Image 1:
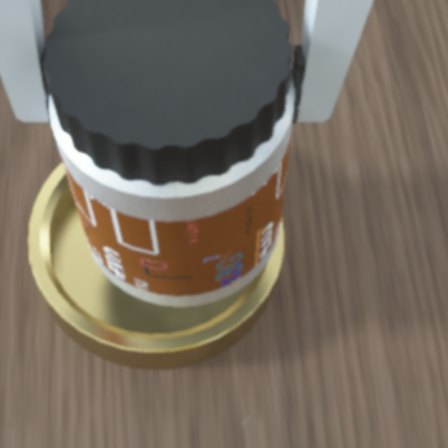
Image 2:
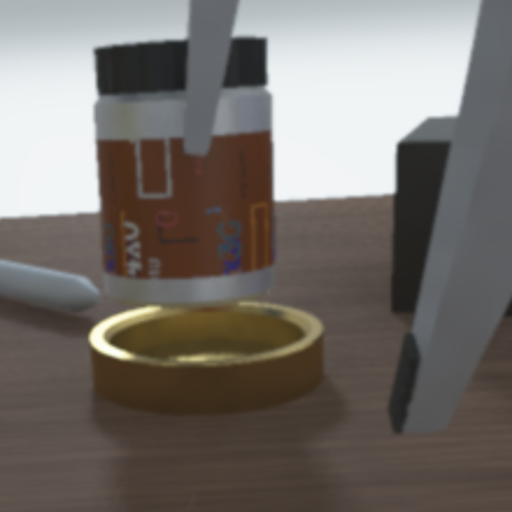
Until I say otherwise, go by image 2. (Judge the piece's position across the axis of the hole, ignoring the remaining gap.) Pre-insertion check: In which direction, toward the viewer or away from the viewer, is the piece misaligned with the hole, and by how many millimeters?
Toward the viewer, 7.0 mm

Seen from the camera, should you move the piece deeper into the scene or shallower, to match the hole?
Deeper

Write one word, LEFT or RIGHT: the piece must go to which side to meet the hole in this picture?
RIGHT

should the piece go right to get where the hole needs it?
yes

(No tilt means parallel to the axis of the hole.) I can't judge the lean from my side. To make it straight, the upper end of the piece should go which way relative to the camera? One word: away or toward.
toward

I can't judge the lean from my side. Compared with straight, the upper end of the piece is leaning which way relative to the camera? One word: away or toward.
away

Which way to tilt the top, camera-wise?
Toward the camera.
